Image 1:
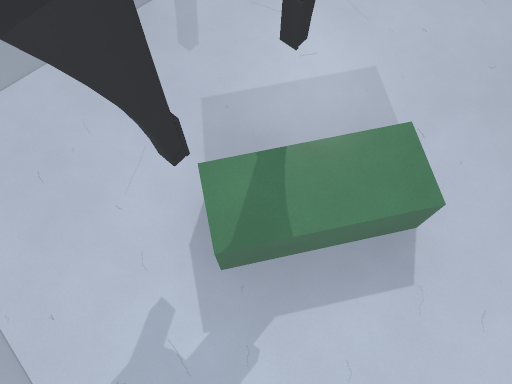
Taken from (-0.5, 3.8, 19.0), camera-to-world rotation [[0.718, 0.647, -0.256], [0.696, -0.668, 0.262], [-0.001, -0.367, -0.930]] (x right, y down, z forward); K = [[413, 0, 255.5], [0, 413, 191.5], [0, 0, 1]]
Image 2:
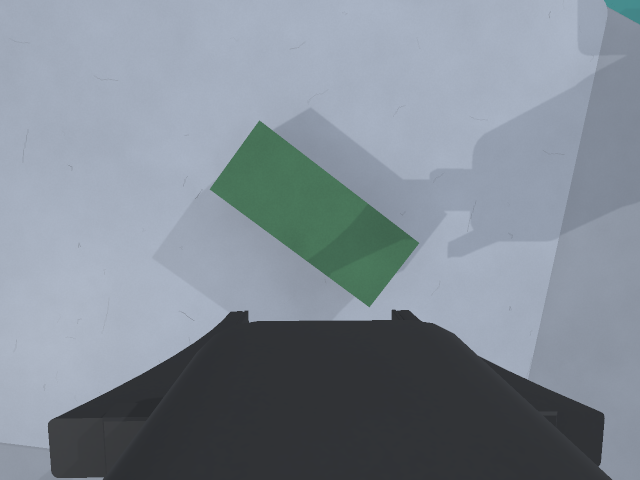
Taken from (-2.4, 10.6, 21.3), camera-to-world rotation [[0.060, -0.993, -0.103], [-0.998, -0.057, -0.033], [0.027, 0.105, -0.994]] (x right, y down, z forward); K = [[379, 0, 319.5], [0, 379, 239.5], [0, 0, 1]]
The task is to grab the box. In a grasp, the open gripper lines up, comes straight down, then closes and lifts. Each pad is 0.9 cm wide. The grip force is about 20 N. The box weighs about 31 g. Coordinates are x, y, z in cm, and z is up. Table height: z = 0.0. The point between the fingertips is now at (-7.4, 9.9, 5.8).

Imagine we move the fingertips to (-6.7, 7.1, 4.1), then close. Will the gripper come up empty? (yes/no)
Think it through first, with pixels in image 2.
Open fingertips: (316, 296) and (444, 296)
Their height above the table: 4.1 cm
Way in: clear.
Between the pads: nothing. They close 0.8 cm short of it.
Answer: yes
